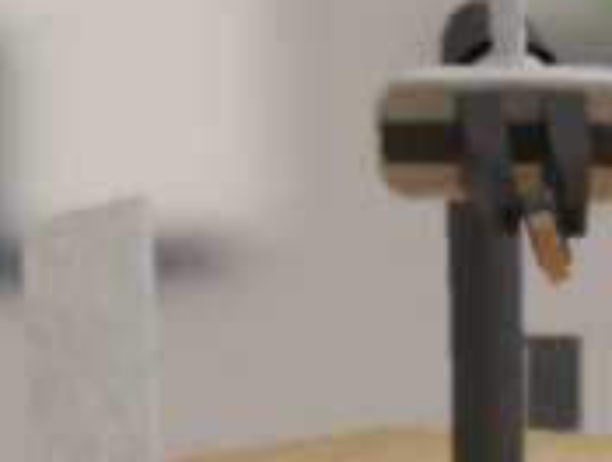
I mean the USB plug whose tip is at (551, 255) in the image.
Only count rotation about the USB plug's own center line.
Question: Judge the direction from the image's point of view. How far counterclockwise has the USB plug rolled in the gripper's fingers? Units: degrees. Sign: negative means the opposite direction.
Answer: 18.9
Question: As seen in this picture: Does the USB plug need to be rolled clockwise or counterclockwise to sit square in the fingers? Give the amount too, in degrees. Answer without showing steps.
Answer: 18.9 deg clockwise
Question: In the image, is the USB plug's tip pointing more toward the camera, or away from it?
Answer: toward
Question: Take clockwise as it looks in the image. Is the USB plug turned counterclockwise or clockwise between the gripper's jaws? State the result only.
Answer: counterclockwise
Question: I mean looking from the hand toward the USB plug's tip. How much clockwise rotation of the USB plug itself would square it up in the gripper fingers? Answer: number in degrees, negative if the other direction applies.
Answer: -18.9
